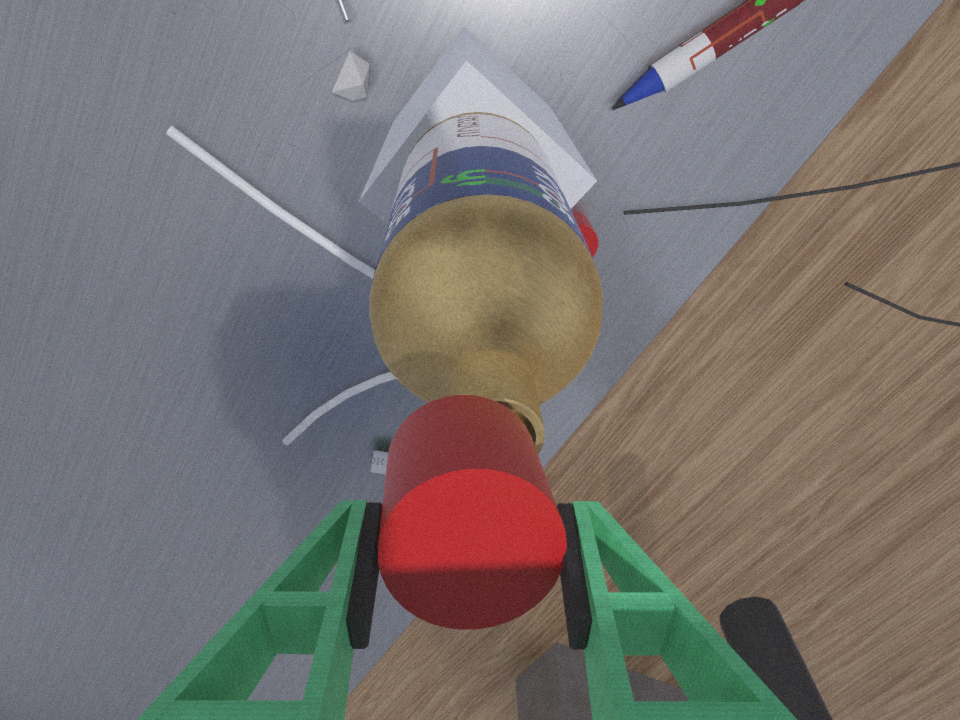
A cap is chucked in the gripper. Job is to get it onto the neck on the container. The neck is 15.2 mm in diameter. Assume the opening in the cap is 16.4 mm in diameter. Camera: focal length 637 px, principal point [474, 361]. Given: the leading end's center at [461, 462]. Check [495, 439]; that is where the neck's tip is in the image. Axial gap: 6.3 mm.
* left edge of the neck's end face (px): [446, 441]
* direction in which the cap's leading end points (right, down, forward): [-0.08, -0.33, 0.94]
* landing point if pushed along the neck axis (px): [461, 434]
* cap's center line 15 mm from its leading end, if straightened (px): [462, 542]

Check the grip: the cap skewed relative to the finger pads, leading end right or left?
left

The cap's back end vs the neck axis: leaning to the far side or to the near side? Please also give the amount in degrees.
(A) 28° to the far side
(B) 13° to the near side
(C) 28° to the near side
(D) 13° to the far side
B

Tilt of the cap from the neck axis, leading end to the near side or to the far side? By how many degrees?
13° to the far side

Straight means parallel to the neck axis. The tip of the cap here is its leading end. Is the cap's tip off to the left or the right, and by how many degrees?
The left, 4°

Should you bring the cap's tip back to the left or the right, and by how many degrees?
The right, 4°

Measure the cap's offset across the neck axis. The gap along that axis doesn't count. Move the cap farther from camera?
Yes

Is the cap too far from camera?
No

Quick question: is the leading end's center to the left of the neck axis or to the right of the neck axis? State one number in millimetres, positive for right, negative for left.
-5.1

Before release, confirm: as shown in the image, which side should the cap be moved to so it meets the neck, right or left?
Right
